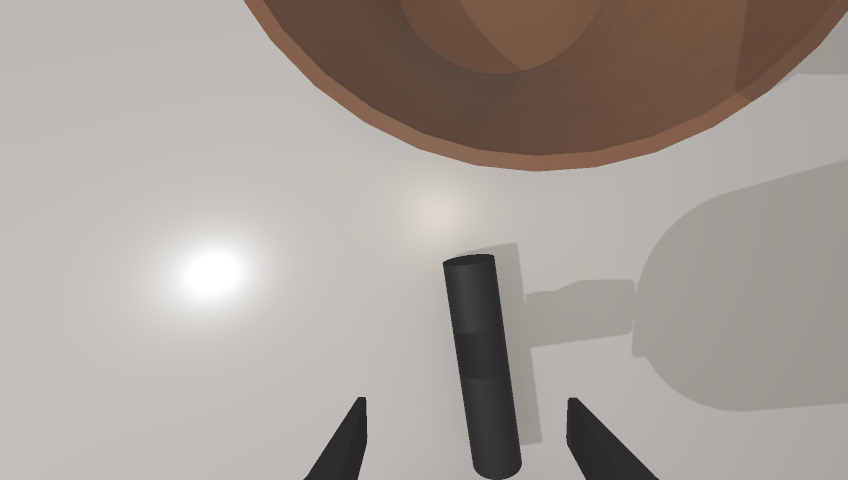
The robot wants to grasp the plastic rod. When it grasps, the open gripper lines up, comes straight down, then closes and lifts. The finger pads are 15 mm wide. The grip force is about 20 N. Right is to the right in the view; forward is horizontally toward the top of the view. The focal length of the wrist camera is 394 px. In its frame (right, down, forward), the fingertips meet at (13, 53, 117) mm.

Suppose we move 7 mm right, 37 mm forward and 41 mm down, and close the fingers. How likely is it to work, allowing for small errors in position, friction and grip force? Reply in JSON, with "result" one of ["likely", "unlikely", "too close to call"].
{"result": "likely"}

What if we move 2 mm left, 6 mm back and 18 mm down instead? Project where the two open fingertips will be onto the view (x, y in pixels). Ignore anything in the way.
(370, 404) and (543, 405)

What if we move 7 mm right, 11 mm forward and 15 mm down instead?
(393, 360) and (573, 360)

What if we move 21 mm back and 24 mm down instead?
(378, 434) and (541, 435)

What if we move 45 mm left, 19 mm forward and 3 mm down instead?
(219, 353) and (415, 353)

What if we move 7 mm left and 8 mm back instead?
(343, 442) and (541, 443)
